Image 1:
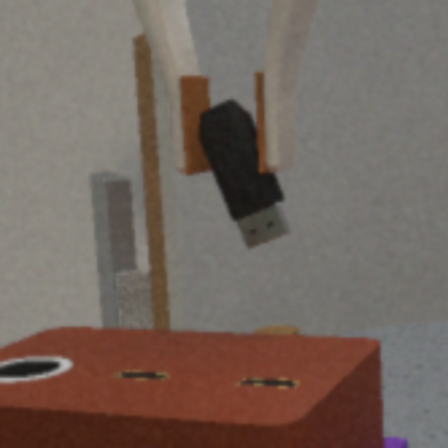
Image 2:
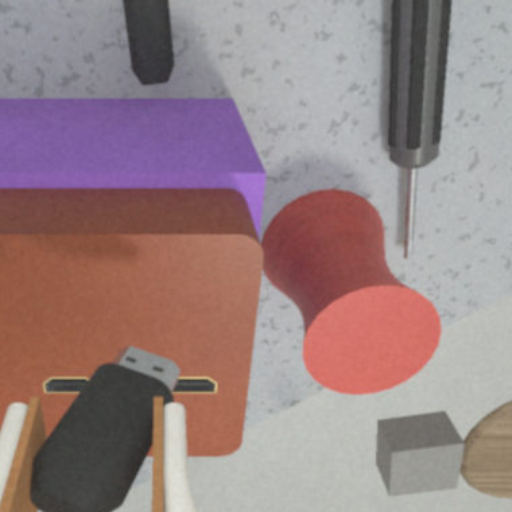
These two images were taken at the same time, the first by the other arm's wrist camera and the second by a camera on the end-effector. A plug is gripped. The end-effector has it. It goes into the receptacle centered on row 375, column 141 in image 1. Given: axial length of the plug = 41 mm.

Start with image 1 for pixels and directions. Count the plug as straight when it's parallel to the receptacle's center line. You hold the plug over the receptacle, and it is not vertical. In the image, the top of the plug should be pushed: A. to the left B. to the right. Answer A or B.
B
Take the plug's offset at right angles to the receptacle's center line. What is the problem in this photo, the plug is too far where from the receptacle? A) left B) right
B
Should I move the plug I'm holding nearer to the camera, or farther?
I should move it nearer.
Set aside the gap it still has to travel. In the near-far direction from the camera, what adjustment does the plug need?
Move it nearer the camera.
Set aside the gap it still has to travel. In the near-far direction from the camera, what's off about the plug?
It's too far from the camera.
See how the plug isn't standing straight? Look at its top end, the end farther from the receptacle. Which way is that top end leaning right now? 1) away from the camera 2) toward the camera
1
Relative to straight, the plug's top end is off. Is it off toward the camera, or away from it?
away
